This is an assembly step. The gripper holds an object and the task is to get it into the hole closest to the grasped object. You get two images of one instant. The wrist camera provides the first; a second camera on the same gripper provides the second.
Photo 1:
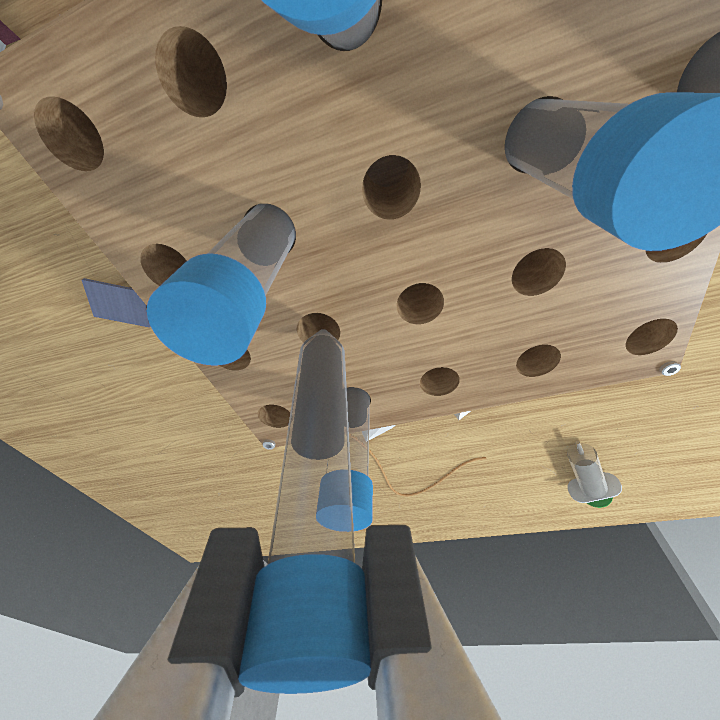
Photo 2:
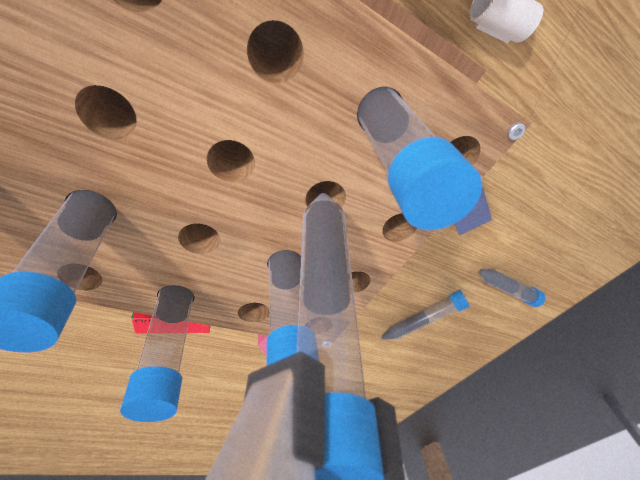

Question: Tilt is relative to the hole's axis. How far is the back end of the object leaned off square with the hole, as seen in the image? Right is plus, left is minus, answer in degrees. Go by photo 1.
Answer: 4°

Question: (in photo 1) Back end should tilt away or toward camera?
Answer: away

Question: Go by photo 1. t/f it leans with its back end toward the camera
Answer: true

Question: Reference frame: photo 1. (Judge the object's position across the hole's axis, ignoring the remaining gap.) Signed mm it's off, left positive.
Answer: -2.1 mm

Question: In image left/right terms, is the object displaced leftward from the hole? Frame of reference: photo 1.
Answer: No
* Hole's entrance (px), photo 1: x=318, y=331
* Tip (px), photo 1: x=323, y=333
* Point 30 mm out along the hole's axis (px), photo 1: x=306, y=382
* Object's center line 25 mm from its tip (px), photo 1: x=321, y=370
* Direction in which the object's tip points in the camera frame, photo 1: [-0.06, -0.57, 0.82]
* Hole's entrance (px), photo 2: x=325, y=198
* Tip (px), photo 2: x=323, y=197
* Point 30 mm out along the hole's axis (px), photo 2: x=337, y=244
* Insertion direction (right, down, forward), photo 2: [-0.15, -0.66, 0.74]
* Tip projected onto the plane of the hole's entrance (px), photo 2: x=322, y=195
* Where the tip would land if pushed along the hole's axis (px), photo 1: x=323, y=332
